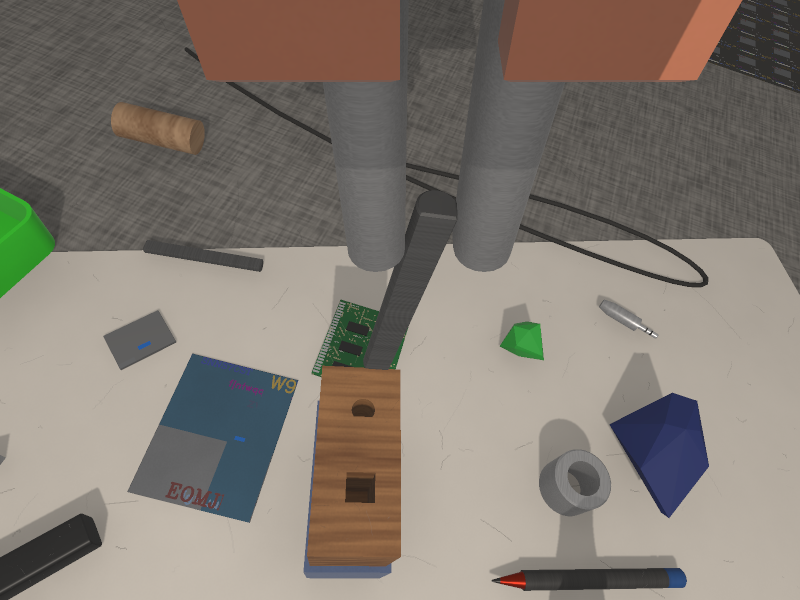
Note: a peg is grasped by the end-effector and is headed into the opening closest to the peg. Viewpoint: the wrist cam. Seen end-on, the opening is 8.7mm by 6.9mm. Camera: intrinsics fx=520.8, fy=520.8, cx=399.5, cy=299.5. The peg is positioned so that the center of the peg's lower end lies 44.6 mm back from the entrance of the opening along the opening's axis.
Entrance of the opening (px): (363, 410)
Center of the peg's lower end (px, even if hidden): (376, 362)
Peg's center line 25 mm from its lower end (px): (391, 325)
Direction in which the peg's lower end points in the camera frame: [-0.19, 0.49, 0.85]
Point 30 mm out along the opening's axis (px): (369, 380)
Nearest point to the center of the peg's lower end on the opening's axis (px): (373, 362)
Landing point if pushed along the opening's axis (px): (365, 410)
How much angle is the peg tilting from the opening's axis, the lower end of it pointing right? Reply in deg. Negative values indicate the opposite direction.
-3.6
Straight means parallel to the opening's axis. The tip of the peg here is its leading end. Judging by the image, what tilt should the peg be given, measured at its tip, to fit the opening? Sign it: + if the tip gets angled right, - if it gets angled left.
3.6°
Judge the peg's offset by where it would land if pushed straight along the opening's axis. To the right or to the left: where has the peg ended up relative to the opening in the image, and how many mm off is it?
To the right, 1 mm
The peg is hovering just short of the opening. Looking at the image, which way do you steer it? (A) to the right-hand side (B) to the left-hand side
B
